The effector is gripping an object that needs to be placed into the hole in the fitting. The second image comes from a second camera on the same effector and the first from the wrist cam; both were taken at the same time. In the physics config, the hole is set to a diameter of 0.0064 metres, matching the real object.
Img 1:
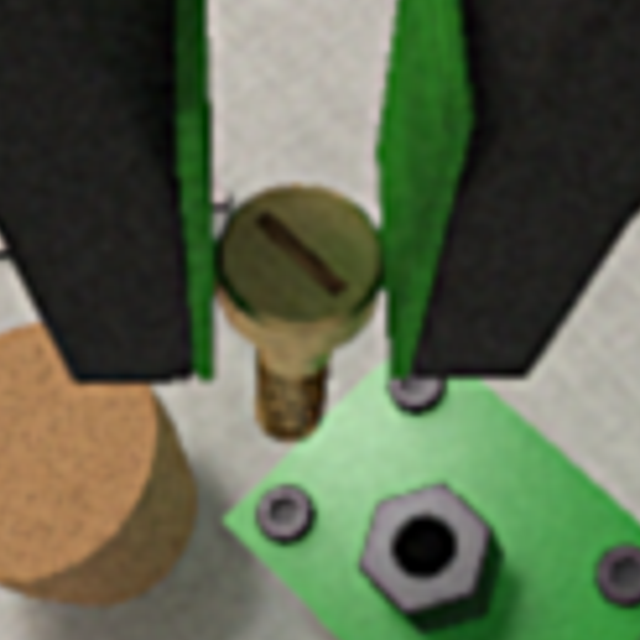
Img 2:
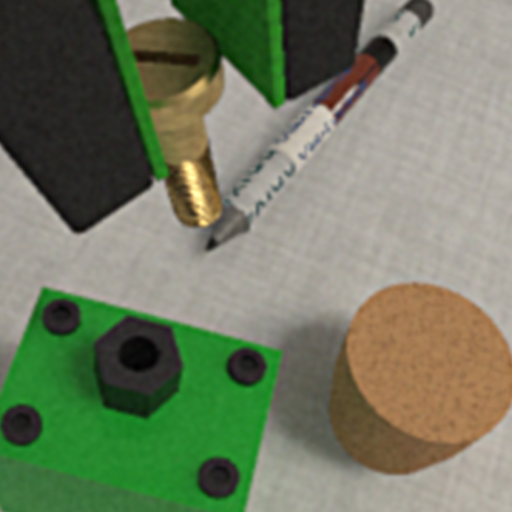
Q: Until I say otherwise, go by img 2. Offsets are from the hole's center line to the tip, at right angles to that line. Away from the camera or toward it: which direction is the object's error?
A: Away from the camera.

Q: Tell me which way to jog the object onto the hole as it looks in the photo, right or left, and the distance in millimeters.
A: Left, 5 millimeters

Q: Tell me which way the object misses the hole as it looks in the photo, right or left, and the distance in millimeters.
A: Right, 5 millimeters

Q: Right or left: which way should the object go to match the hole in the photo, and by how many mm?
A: Left, 5 mm

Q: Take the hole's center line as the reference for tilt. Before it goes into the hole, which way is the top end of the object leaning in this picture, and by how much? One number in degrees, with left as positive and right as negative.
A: 13°

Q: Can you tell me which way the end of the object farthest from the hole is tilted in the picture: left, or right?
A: Left

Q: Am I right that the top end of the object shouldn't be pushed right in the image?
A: No

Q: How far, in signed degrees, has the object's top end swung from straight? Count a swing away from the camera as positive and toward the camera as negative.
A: -10°
